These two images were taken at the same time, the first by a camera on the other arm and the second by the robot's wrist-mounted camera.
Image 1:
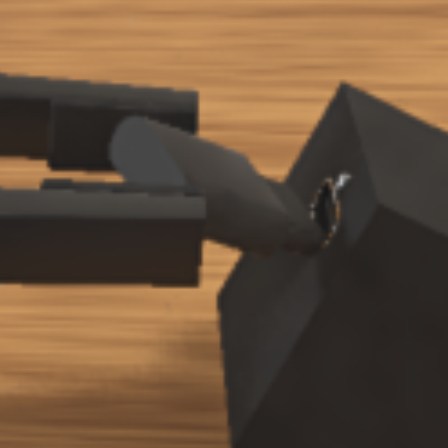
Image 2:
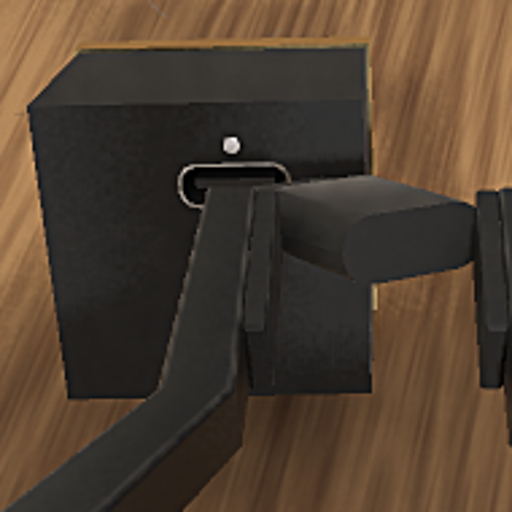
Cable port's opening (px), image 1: (325, 212)
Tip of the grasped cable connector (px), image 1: (297, 220)
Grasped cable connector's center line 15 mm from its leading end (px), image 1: (224, 195)
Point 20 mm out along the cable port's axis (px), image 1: (198, 152)
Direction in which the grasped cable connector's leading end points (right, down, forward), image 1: [0.64, 0.35, 0.68]
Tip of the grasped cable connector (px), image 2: (287, 198)
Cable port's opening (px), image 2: (234, 185)
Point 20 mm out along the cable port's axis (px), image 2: (215, 244)
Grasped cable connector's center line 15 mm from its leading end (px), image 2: (347, 219)
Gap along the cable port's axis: 5.2 mm
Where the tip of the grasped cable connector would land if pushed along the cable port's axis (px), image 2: (289, 184)
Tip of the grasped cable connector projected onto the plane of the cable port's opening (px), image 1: (330, 236)
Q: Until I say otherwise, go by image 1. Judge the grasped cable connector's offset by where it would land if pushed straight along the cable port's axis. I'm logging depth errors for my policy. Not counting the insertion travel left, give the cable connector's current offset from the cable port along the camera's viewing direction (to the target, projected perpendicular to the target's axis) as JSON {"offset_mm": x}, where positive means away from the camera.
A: {"offset_mm": -6.3}
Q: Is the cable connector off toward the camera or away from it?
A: toward
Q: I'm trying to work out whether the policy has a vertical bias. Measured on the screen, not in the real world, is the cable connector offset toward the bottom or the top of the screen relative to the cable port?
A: Bottom
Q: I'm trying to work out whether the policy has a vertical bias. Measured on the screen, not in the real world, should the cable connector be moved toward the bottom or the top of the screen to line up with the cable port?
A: Top
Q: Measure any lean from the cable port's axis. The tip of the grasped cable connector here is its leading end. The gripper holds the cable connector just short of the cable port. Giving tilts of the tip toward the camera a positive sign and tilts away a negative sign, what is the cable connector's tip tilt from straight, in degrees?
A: -32°
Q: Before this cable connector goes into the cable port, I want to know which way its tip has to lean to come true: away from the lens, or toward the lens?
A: Toward the lens
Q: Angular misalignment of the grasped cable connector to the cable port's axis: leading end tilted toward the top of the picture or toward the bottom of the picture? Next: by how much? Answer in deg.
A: 4 degrees up
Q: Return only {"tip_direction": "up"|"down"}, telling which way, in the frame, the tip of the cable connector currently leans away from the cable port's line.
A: {"tip_direction": "up"}
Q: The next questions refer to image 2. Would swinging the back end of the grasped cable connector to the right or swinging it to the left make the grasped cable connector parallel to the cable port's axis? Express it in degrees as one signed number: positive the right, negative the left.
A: -26
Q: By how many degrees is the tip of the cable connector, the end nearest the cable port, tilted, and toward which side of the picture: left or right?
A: 26° to the left
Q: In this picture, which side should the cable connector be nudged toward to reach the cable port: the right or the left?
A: It should be nudged toward the left.
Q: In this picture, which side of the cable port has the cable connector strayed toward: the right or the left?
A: It has strayed toward the right.
